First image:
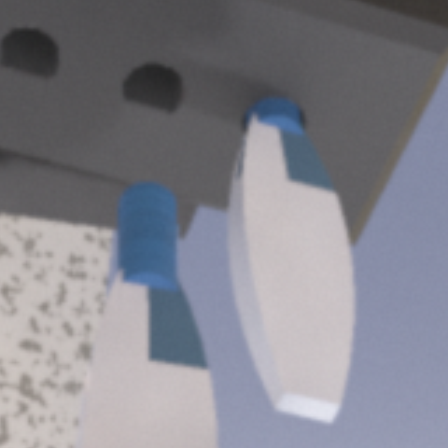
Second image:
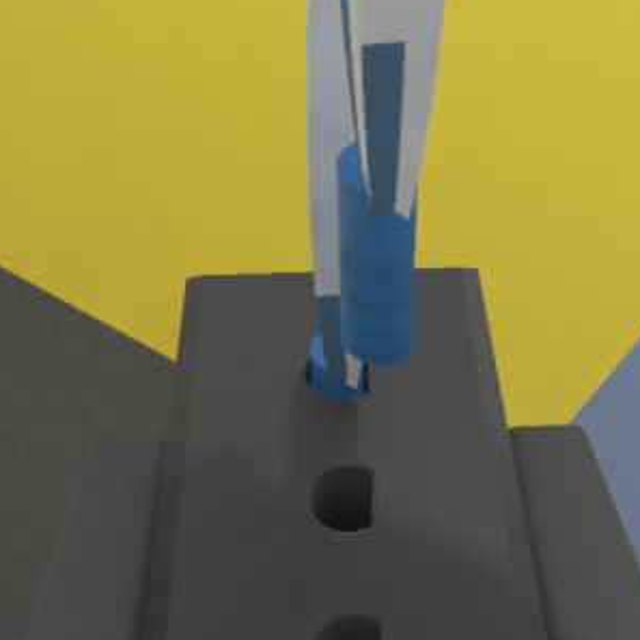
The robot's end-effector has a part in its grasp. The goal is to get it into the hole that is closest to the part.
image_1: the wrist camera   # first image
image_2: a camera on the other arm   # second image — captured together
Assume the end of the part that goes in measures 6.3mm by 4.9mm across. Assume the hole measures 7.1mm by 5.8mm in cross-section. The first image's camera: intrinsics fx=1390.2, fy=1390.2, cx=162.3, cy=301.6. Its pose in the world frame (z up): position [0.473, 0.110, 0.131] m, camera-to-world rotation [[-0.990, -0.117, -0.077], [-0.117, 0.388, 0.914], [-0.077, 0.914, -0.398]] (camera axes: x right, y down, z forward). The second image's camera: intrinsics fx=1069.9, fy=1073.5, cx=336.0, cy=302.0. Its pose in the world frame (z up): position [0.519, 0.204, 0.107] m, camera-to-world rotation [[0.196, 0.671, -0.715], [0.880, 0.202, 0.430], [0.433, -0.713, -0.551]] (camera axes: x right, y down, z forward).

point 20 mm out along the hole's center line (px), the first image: (152,189)
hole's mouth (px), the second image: (348,496)
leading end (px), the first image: (147,204)
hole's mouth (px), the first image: (153,91)
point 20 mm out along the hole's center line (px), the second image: (344,329)
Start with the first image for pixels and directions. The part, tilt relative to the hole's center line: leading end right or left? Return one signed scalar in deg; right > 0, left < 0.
0
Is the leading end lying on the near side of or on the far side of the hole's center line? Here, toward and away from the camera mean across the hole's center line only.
far side
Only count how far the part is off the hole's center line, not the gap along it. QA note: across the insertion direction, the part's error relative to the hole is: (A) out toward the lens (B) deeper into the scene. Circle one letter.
B
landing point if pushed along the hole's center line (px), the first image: (148,111)
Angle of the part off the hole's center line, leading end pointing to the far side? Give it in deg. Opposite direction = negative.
0
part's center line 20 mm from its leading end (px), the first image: (146,325)
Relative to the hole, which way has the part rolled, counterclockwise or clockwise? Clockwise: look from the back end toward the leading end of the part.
counterclockwise
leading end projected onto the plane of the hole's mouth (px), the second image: (380,492)
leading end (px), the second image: (382,337)
